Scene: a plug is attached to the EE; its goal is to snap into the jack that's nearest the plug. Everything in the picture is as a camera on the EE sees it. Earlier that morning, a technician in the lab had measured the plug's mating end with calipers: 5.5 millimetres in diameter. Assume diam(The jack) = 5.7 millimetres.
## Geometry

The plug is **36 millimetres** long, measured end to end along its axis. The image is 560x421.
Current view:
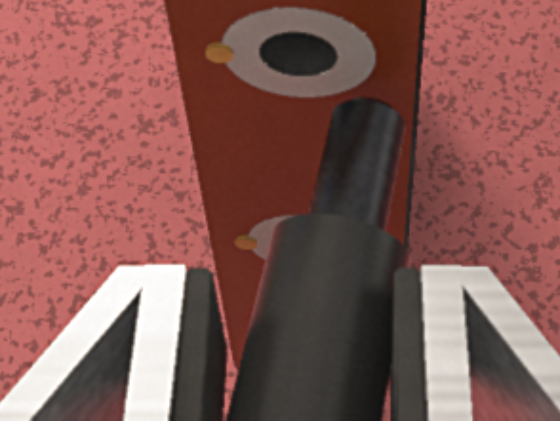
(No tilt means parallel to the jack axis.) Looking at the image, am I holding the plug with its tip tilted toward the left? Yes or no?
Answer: No
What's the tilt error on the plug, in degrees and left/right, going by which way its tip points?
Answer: 8° right
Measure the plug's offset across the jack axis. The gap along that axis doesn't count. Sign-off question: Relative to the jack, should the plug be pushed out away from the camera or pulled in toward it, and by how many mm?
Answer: In toward the camera, 3.7 mm
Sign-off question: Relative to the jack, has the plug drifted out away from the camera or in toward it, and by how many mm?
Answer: Out away from the camera, 3.7 mm
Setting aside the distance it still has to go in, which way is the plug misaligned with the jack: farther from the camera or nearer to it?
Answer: Farther
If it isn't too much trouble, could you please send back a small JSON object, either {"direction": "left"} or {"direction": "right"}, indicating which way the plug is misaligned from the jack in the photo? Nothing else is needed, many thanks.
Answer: {"direction": "right"}
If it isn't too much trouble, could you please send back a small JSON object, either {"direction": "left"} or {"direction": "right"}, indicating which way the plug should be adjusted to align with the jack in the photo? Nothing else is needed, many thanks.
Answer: {"direction": "left"}
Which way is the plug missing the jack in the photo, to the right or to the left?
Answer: It's missing it to the right.
